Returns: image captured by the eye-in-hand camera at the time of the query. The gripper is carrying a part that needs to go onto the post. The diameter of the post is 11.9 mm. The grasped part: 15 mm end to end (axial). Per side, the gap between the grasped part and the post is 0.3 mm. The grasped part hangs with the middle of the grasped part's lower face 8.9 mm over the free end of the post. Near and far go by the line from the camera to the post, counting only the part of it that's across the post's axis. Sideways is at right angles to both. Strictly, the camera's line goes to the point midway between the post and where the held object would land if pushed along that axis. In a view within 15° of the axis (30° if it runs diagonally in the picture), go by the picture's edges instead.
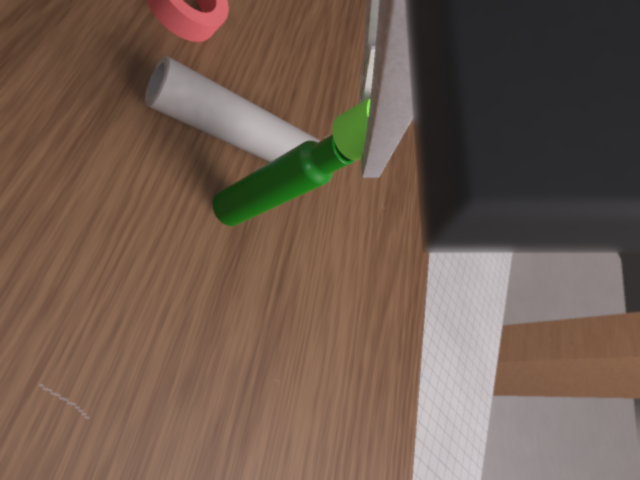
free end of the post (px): (344, 147)
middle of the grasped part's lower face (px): (349, 137)
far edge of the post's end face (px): (352, 142)
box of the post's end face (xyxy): [332, 131, 355, 163]
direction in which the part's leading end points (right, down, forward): [-0.64, 0.17, 0.75]
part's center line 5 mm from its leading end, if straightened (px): (361, 131)
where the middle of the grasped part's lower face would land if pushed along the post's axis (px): (329, 148)
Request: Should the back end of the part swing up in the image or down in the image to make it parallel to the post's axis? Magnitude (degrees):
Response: up, 1°
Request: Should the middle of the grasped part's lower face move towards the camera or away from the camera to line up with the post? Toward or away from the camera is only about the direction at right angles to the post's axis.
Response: away
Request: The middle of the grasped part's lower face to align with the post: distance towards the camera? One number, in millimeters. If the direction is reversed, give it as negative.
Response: -7.7
